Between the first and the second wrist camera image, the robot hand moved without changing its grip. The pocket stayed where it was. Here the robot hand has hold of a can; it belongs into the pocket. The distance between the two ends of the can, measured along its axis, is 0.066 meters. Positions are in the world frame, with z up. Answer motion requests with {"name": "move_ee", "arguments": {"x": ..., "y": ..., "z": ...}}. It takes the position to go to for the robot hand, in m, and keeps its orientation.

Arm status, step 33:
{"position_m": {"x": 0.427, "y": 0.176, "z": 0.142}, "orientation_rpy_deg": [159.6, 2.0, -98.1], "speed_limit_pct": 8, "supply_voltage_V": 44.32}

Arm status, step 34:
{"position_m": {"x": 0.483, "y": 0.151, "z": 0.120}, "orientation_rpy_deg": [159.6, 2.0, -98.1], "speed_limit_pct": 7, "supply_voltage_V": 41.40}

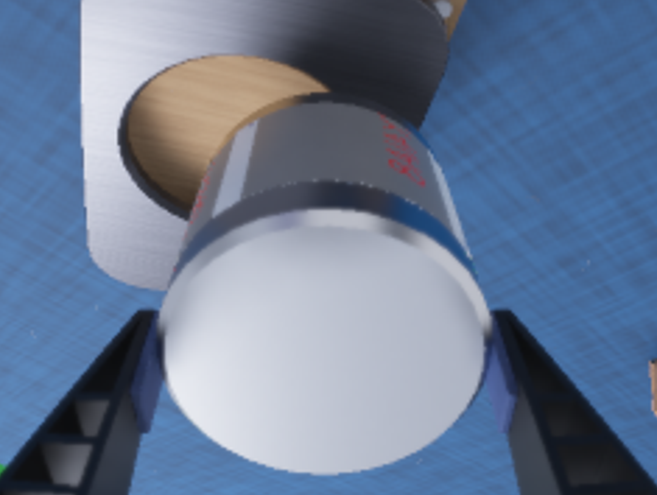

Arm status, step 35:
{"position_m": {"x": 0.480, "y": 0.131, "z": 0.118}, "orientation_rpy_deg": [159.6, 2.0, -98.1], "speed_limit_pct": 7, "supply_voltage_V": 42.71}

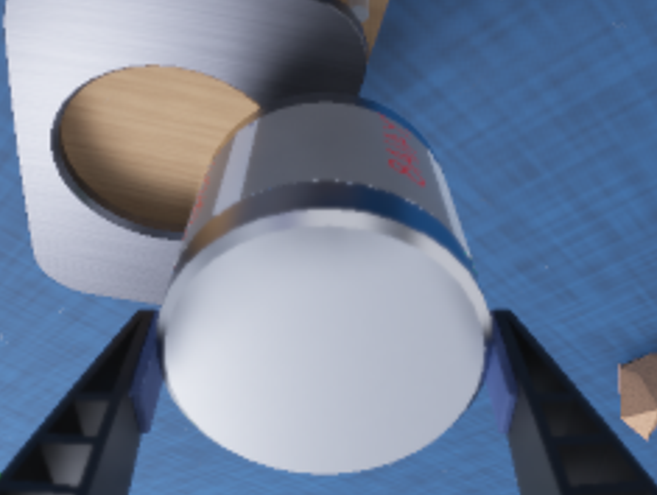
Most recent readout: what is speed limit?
7%
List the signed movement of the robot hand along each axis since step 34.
{"x": -0.003, "y": -0.020, "z": -0.002}
